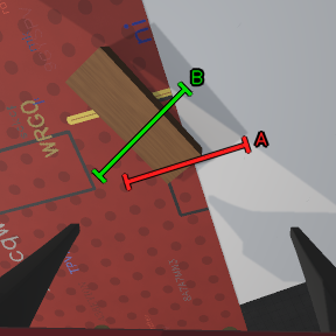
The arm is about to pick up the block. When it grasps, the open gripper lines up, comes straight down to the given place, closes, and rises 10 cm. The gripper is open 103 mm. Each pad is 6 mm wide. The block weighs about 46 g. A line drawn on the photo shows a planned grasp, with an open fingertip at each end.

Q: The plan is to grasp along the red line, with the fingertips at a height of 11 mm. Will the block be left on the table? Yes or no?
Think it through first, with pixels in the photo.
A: Open fingertips: (126, 182) and (246, 144)
Way in: clear.
The fingers overlap it by 9 mm from their tips.
They meet a corner or a slope.
That's too steep for friction to hold.
Answer: Yes
